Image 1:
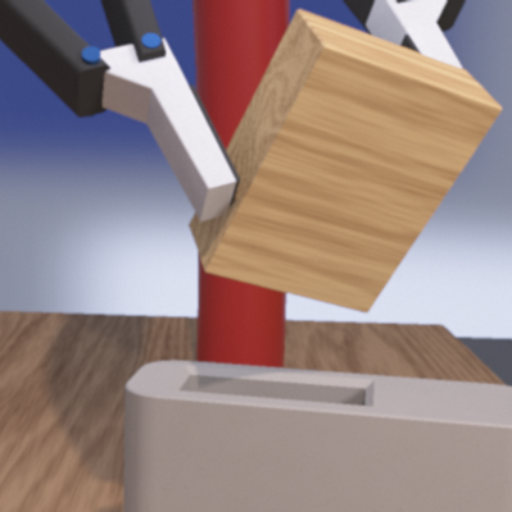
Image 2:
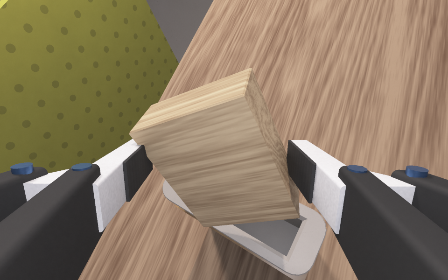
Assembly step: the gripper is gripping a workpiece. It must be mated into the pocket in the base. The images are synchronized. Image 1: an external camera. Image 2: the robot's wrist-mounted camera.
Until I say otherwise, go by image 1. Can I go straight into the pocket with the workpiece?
No. Swing the workpiece's rear end 24° left and 19° to the far side, pivoting on its bottom. Roll it 28° clockwise, as seen from its rear end. Then guide it straight in.
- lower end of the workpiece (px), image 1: (277, 270)
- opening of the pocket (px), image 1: (272, 384)
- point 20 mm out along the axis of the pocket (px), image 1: (275, 309)
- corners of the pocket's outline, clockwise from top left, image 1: (190, 367), (366, 381), (364, 403), (175, 388)
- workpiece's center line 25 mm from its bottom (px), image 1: (324, 188)
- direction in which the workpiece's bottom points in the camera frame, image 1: [-0.37, 0.77, 0.53]
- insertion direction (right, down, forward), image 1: [-0.01, 0.98, 0.20]
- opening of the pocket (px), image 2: (256, 216)
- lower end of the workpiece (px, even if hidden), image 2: (250, 205)
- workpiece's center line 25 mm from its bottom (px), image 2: (228, 168)
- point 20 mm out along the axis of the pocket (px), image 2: (252, 209)
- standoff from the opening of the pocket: 3.00 cm
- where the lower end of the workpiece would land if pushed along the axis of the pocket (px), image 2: (256, 216)
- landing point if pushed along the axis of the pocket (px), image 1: (272, 384)
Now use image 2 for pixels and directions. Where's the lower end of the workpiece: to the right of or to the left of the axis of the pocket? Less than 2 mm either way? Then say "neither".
neither
